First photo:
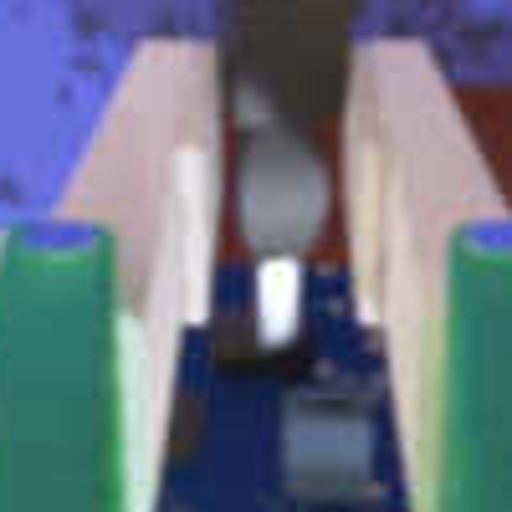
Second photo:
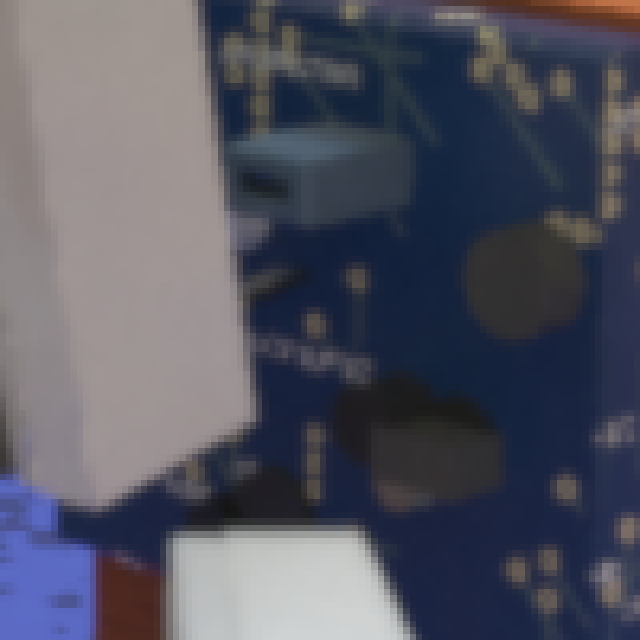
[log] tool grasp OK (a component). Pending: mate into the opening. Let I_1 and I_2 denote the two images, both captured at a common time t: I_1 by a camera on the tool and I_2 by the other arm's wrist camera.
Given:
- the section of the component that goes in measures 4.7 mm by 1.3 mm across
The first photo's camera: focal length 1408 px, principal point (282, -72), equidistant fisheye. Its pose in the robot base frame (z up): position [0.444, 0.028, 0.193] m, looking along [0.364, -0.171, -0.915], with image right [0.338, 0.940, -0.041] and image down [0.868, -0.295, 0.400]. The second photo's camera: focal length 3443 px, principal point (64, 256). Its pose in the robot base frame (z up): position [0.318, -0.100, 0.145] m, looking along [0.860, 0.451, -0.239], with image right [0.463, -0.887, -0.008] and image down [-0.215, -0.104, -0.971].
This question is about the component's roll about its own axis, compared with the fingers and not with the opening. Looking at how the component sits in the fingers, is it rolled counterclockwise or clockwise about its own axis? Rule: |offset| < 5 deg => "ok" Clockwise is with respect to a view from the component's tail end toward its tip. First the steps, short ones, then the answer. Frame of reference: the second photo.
Across its tip, its midline runs from (284, 268) to (290, 286)
Square in the fingers, that would run from (286, 268) to (288, 286)
So it's rolled about 16° counterclockwise
=> counterclockwise

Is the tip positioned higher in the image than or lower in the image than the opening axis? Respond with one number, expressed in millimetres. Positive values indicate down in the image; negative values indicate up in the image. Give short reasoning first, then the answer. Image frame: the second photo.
Tip at (287, 277), opening at (261, 186)
Gap along the axis ≈ 2.8 mm
Pushed straight in, it lands at (315, 270)
Its miss has a component of 93.8 px down in the image
Scale that way ≈ 14.37 px/mm
Offset = 93.8 / 14.37 = 6.5 mm
=> 6.5

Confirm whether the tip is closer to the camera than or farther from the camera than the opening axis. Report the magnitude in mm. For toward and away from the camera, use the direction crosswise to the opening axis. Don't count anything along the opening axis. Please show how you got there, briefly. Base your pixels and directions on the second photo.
The second photo: tip at (287, 277), opening at (261, 186)
The first photo: tip at (277, 346), opening at (328, 403)
Let g be the gap along the axis, d the offset away from the second photo's camera, and s the offset downward in the second photo
s ≈ 6.5 mm
In the second photo it looks -0.4 mm out along the axis: 0.72 g + 0.7 d - 0.01 s = -0.4
In the first photo it looks -5.3 mm across the axis (right is positive): 0.94 d - 0.33 s = -5.3
Solving: g = 2.8 mm, d = -3.4 mm
=> closer, 3.4 mm

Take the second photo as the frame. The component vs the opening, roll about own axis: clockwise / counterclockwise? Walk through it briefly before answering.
Across its tip, its midline runs from (284, 268) to (290, 286)
Matched to the opening, that would run from (286, 269) to (287, 286)
So it's rolled about 18° counterclockwise
=> counterclockwise
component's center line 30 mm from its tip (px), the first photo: (281, 64)
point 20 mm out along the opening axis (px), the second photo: (49, 233)
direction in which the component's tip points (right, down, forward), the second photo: [0.74, -0.28, 0.62]
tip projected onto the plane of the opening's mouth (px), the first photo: (276, 367)

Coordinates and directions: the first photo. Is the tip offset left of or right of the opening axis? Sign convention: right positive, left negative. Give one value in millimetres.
-5.1

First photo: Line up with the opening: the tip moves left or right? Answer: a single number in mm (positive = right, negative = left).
5.1
